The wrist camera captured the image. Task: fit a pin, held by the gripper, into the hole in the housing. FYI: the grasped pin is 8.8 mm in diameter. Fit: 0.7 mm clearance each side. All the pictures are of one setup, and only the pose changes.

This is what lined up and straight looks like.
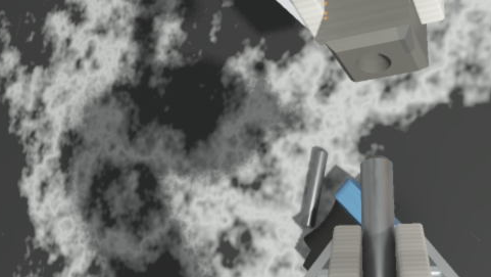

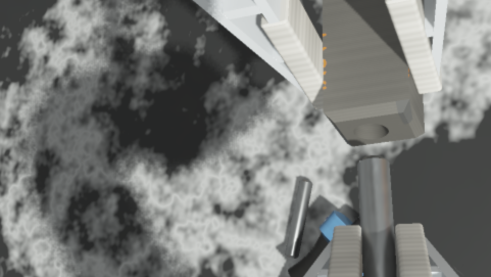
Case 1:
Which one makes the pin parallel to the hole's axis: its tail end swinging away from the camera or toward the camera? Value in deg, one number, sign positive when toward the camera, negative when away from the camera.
0
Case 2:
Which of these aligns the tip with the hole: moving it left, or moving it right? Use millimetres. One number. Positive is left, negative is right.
0
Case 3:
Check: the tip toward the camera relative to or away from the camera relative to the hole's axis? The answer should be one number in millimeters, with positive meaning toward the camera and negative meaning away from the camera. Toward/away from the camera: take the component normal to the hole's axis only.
7
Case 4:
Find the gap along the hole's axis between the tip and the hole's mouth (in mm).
12 mm

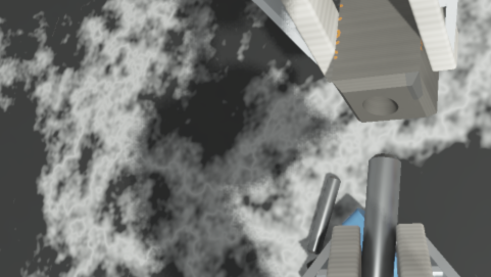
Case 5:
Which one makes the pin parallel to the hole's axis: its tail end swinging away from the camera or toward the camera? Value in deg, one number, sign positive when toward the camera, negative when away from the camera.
9
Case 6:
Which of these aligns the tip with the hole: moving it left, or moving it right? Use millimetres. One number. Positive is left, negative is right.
2
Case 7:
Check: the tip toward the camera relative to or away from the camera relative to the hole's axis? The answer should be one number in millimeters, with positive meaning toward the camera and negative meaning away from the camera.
3
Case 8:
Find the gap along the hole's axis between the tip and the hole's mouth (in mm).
17 mm

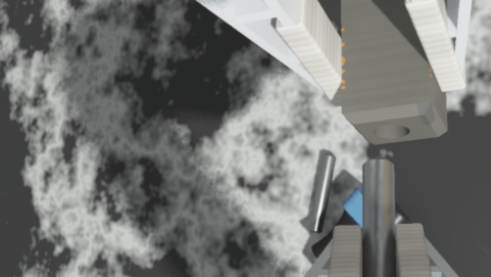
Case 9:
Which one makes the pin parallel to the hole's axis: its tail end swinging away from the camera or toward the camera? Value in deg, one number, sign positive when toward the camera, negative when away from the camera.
-8
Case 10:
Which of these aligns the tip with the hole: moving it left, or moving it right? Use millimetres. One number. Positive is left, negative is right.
-4
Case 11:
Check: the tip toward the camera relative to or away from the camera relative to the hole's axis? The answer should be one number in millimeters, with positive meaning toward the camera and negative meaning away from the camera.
0
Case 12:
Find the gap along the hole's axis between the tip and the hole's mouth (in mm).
9 mm

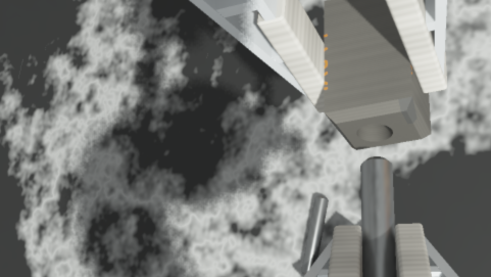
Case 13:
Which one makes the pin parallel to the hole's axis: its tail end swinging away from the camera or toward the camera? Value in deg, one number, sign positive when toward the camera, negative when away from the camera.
0
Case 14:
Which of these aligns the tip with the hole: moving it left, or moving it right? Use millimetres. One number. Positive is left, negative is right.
0
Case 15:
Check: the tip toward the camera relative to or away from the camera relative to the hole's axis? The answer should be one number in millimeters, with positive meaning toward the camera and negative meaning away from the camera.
0
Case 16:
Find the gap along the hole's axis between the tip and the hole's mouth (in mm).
9 mm

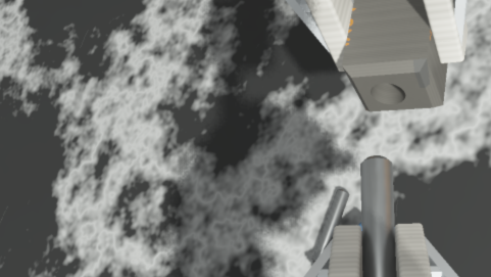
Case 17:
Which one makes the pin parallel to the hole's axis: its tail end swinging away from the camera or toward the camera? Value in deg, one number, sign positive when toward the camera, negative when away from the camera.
5
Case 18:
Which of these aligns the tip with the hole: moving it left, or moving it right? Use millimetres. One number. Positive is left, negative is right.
-1
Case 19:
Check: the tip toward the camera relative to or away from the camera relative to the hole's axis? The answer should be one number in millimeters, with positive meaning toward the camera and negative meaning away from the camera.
1
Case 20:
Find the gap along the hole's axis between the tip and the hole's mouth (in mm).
23 mm

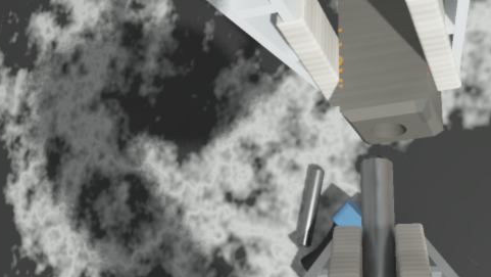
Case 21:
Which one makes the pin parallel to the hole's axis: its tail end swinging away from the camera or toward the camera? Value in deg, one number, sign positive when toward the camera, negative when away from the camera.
-2
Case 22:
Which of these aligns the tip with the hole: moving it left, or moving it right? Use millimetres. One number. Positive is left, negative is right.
-4
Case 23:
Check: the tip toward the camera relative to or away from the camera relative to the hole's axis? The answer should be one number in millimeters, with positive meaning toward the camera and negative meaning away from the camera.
3
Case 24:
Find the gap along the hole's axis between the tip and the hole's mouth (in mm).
10 mm

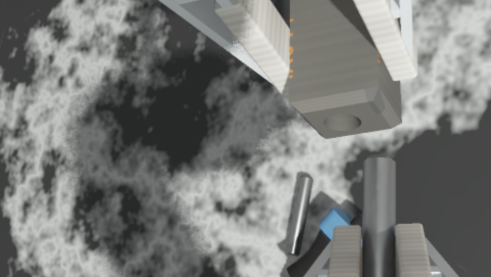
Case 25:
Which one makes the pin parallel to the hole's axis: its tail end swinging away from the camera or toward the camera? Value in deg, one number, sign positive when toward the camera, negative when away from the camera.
3
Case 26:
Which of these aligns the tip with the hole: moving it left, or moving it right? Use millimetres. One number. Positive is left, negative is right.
10
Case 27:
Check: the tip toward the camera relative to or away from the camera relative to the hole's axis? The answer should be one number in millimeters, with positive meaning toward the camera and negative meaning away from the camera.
-2
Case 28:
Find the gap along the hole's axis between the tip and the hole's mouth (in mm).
10 mm
